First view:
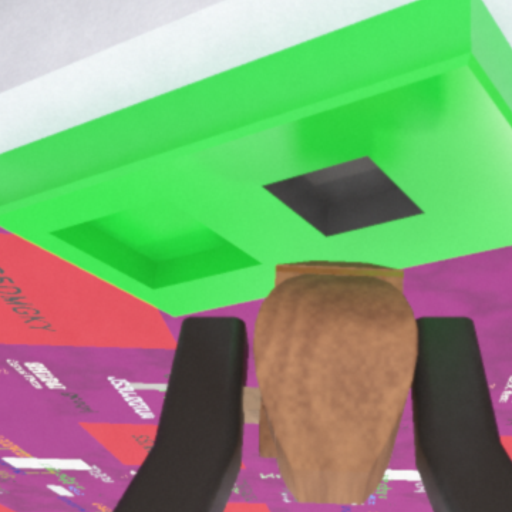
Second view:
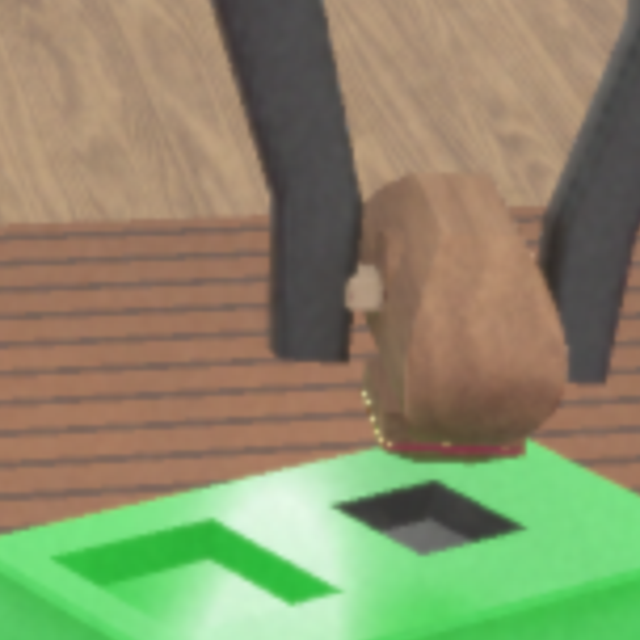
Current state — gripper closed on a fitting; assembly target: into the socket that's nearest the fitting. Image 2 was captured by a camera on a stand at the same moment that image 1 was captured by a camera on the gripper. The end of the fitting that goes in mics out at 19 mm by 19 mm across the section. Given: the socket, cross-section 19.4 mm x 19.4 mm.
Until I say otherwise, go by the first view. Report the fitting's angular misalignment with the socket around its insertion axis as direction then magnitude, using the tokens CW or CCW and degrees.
CW 32
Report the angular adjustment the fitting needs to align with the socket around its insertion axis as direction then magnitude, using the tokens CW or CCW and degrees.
CCW 32
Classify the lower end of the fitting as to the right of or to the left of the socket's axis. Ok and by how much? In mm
0.2 mm left
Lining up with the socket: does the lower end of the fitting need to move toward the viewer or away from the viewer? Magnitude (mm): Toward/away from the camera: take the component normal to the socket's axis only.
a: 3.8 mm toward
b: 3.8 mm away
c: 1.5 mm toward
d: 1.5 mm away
a
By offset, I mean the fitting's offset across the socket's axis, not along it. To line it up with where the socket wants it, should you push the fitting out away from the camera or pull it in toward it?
Pull in
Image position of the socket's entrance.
[345, 199]
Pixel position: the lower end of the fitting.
[340, 272]
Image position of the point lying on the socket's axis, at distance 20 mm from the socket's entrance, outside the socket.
[339, 314]
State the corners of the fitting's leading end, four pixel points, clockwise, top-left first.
[314, 260], [366, 262], [364, 283], [315, 281]
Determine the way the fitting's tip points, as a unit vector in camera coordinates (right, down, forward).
[0.03, -0.92, 0.38]
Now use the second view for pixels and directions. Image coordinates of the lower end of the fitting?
[439, 451]
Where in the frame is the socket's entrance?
[428, 517]
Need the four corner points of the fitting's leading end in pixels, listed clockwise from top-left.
[404, 438], [464, 441], [474, 464], [414, 462]
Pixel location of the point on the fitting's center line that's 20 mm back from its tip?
[455, 310]
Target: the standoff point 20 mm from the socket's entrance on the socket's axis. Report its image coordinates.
[443, 378]
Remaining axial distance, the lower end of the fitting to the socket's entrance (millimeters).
11.1 mm
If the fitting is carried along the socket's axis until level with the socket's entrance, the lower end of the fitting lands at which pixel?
[431, 528]
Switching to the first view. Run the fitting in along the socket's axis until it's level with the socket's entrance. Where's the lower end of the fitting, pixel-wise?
[343, 211]
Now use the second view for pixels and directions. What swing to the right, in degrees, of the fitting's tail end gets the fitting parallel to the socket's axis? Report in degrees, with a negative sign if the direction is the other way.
0
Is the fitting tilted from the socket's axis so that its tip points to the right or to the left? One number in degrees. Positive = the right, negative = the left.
0
